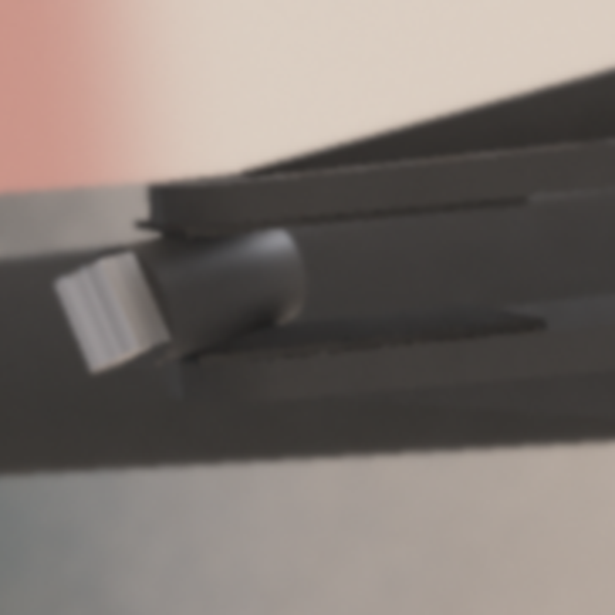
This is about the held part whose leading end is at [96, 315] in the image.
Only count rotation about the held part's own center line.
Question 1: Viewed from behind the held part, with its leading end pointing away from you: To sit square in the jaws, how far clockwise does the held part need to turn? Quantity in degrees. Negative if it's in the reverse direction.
-21
